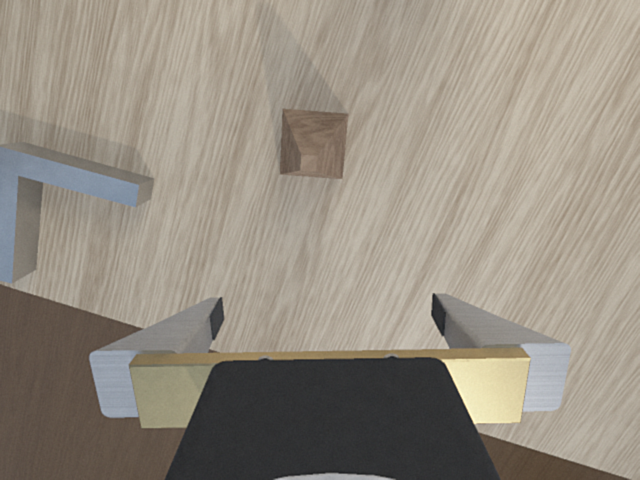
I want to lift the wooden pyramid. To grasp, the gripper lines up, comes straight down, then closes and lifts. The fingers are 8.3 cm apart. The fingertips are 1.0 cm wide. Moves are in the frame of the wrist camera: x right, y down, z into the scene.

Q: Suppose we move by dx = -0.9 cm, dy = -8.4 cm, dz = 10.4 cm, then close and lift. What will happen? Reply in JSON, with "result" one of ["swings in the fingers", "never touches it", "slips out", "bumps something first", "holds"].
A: {"result": "holds"}

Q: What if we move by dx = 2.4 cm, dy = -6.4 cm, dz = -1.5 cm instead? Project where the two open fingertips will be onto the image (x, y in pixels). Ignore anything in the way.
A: (280, 137) and (510, 132)

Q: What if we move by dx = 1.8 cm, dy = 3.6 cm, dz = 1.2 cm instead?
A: (271, 387) and (465, 384)

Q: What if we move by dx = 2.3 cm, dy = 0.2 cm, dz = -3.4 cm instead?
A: (270, 331) and (532, 327)

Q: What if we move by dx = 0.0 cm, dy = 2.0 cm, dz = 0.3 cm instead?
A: (225, 355) and (429, 352)
